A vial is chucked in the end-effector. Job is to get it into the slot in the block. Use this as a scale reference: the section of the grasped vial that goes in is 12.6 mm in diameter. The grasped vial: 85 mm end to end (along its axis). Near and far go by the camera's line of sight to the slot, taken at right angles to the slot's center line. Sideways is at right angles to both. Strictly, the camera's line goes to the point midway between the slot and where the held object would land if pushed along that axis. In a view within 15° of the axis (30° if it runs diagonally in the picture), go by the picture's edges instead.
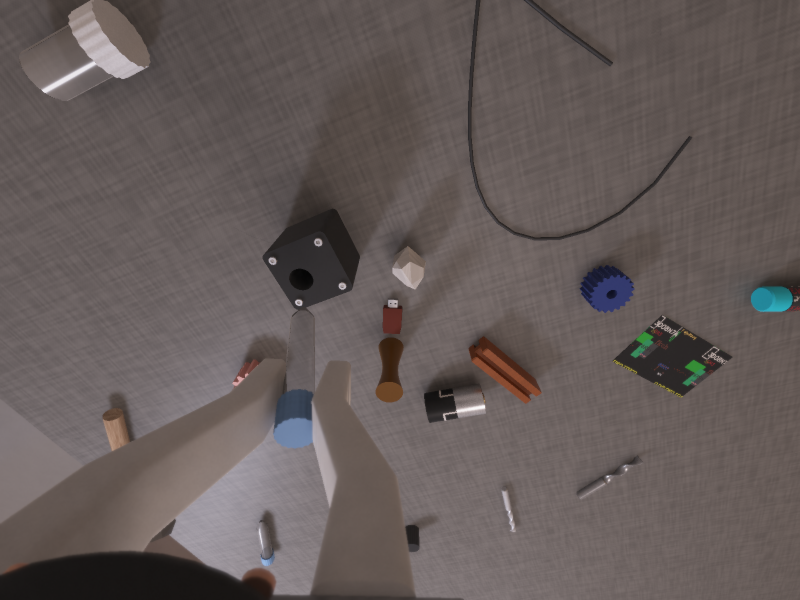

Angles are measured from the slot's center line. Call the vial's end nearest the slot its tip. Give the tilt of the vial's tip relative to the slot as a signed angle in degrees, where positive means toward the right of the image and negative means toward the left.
-10°
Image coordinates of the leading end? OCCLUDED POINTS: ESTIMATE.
(303, 309)
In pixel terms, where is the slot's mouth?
(301, 279)
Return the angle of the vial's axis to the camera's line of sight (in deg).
32°
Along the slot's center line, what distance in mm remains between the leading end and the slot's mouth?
29 mm
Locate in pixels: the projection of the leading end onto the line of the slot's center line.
(288, 303)
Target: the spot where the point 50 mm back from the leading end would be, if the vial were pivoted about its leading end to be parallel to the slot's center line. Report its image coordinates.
(276, 369)
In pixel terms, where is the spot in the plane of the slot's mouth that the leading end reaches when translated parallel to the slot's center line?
(314, 285)
